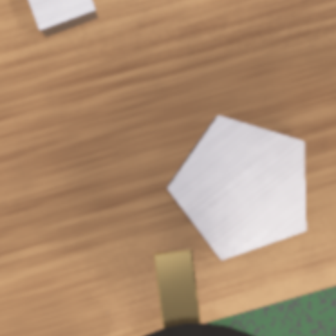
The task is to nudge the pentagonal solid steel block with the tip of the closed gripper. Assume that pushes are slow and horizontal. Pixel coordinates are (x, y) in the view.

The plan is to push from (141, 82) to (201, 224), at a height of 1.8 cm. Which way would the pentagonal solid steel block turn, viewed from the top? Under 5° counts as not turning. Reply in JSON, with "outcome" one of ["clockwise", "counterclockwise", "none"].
{"outcome": "counterclockwise"}
